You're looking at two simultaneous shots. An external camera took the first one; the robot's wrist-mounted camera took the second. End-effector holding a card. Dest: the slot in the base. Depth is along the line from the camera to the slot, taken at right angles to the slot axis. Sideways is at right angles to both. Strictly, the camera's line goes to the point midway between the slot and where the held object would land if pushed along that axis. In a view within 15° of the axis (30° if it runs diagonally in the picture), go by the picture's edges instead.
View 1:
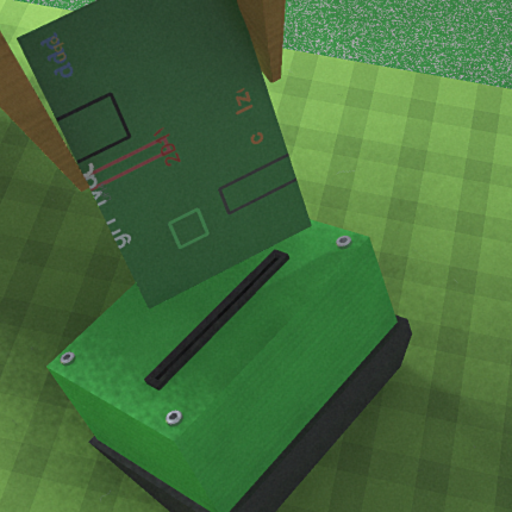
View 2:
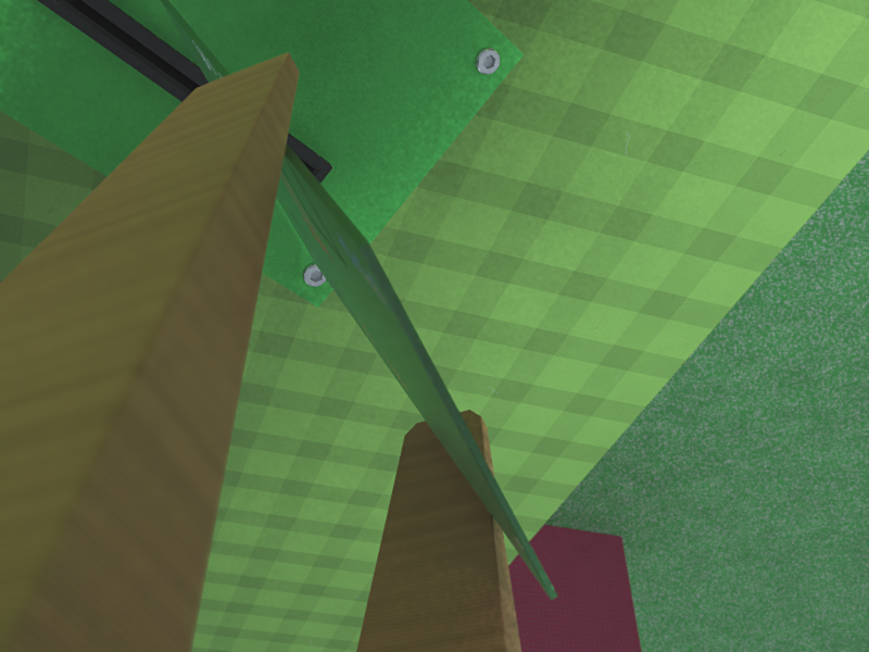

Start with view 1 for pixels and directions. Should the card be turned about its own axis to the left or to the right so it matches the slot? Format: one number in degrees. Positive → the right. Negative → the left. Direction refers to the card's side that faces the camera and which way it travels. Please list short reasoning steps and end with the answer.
Across its tip, its midline runs from (152, 306) to (307, 227)
Matched to the slot, that would run from (170, 321) to (287, 216)
So it's rolled about 23° to the left
=> 23
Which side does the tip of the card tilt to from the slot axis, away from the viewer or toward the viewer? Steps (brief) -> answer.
If it were straight, the card would be seen about 53° from end-on
It's seen about 56° from end-on
Its tail end leans 56 - 53 = 3° away from the viewer, so its tip points toward the viewer
=> toward
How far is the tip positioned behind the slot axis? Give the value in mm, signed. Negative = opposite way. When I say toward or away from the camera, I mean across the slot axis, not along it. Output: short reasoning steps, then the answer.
View 1: tip at (230, 266), slot at (218, 314)
View 2: tip at (248, 144), slot at (189, 84)
Let g be the gap along the axis, d the offset away from view 1's camera, and s the offset to the right in view 1
s ≈ 9.5 mm
In view 1 it looks 10.9 mm out along the axis: 0.78 g + 0.63 d - 0.01 s = 10.9
In view 2 it looks 3.5 mm across the axis (right is positive): 1.0 d - 0.08 s = 3.5
Solving: g = 10.7 mm, d = 4.3 mm
=> 4.3
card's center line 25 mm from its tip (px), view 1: (202, 197)
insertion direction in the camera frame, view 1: [0.34, 0.69, 0.64]
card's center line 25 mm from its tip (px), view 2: (292, 204)
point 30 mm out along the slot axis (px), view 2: (222, 142)
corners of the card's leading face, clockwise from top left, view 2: (163, 6), (168, 3), (318, 258), (313, 261)
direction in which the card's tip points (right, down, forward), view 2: [-0.40, -0.49, 0.77]
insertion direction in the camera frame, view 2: [-0.36, -0.47, 0.81]
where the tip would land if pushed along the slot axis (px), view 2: (235, 124)
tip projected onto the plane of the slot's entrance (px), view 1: (243, 292)
